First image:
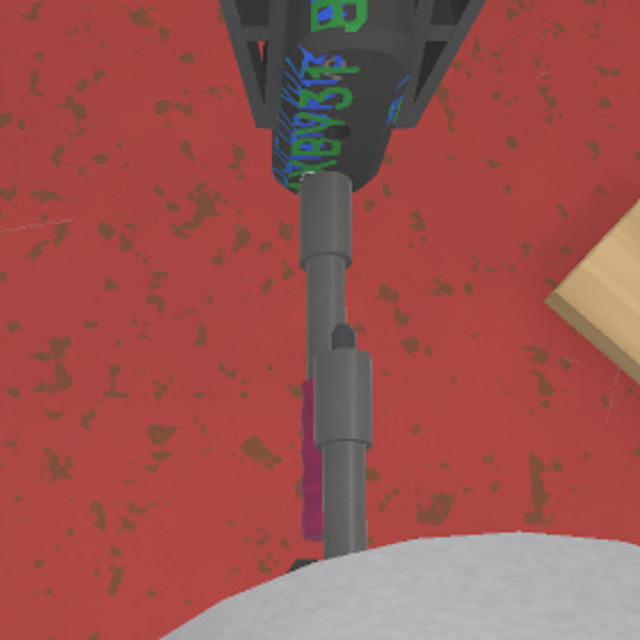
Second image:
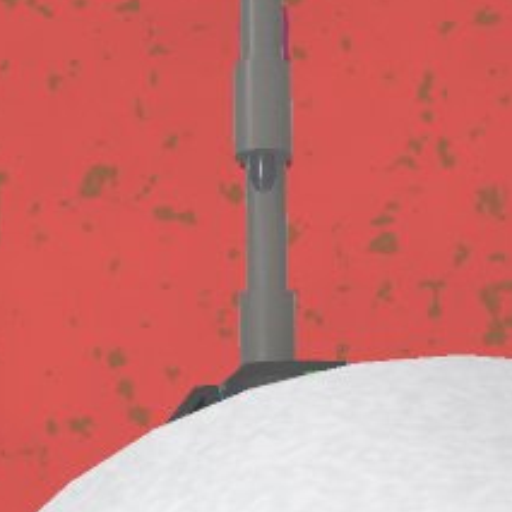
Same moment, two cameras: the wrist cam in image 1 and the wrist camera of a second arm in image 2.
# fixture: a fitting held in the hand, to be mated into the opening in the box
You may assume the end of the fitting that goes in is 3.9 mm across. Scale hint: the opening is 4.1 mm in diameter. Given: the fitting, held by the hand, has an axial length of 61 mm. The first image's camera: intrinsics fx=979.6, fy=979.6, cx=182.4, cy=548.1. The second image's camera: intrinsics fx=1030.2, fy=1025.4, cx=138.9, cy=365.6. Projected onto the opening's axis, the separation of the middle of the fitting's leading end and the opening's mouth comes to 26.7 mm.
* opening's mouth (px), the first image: [337, 132]
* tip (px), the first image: [342, 326]
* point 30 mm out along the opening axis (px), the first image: [338, 332]
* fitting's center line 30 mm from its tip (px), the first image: [344, 529]
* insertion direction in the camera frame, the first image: [0.02, -0.99, 0.15]
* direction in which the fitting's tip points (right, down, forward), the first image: [0.02, -0.99, 0.15]
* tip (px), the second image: [263, 190]
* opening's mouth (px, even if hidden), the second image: [281, 373]
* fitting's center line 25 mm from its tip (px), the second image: [261, 20]
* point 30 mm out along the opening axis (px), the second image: [278, 154]
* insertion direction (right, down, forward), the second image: [0.00, 1.00, -0.09]
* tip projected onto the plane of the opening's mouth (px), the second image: [265, 377]
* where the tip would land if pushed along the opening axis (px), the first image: [341, 155]
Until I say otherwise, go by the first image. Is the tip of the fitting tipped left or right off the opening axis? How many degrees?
0 deg
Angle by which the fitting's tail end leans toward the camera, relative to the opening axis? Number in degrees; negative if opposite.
0
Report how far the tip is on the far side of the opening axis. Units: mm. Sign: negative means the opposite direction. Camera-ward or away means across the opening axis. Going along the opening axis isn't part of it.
+6.3
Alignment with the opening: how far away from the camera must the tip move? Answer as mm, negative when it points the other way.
-6.3
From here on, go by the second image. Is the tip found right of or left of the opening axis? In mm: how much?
left, 2.2 mm
